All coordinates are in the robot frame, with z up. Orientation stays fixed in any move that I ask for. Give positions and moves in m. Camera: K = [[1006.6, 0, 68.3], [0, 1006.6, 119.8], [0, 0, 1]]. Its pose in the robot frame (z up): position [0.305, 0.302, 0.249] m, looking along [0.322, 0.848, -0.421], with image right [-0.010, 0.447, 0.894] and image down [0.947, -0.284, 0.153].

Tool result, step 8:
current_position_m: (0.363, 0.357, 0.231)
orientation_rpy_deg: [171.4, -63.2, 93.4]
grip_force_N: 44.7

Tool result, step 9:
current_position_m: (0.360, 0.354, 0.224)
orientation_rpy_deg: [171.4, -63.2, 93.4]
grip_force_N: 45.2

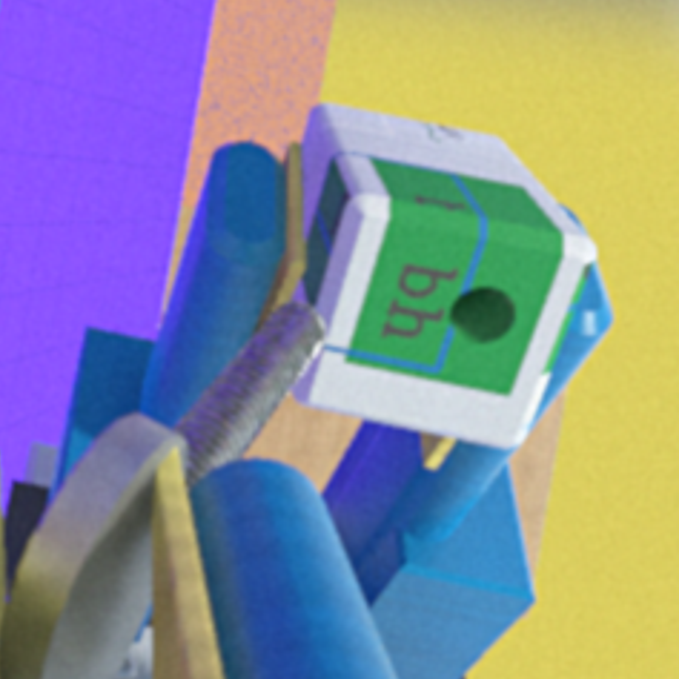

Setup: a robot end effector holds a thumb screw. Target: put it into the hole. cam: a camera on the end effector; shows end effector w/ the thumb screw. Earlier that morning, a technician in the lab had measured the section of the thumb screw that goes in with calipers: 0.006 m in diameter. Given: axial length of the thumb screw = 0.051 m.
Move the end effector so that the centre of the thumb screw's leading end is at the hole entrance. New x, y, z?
(0.359, 0.363, 0.241)

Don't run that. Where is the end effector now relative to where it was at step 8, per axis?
(-0.003, -0.003, -0.007)
